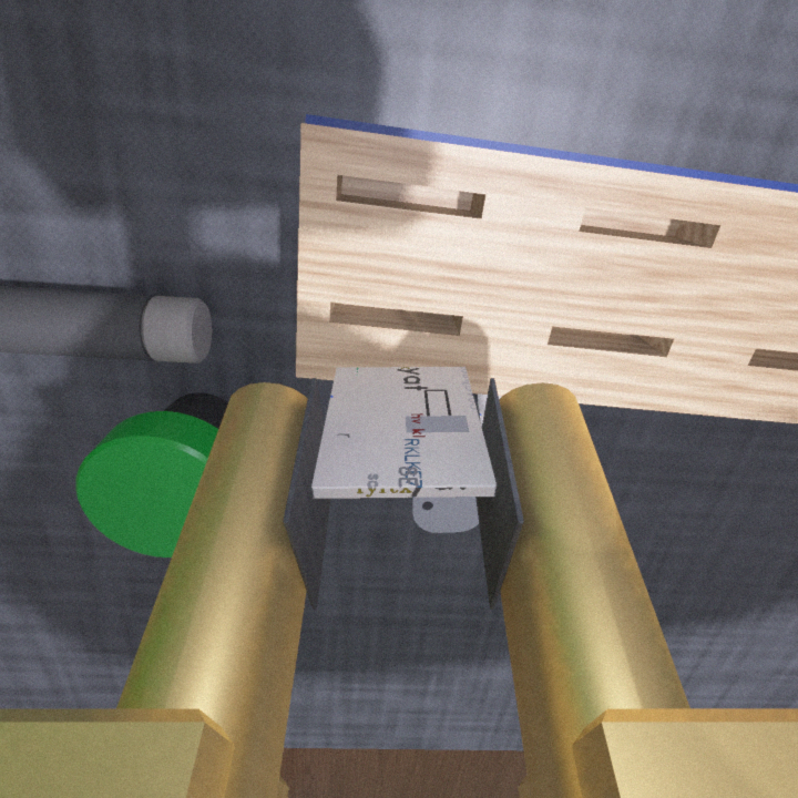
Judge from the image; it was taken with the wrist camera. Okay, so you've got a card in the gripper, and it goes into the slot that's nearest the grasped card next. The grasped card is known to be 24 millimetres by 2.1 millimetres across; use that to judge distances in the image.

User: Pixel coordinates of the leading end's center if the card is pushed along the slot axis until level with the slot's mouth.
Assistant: (399, 353)
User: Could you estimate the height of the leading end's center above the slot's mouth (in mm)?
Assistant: 8.6
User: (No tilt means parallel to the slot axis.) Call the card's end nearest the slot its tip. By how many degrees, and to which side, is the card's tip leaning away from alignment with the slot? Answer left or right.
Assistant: 2 degrees, right
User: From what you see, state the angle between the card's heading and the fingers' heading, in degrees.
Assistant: 12
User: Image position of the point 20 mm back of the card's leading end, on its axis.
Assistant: (402, 436)
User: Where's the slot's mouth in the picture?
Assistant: (396, 319)
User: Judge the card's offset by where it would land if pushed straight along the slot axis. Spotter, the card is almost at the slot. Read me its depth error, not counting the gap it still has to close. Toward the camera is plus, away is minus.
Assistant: -7.3 mm
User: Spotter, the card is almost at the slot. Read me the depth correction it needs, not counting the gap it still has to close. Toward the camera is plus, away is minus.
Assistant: +7.3 mm
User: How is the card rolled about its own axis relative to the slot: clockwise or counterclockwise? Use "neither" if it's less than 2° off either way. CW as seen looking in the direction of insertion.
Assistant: counterclockwise
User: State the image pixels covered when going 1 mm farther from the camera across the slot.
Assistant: 4.9
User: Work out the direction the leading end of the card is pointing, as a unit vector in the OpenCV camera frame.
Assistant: [-0.02, -0.53, 0.85]
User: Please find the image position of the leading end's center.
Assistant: (401, 371)
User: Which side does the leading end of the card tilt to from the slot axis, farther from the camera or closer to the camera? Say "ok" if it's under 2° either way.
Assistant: closer
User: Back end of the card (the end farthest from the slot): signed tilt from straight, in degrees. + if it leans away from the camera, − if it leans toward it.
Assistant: 5°
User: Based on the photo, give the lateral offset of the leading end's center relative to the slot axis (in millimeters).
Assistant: 7.4
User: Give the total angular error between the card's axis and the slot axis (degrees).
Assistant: 5
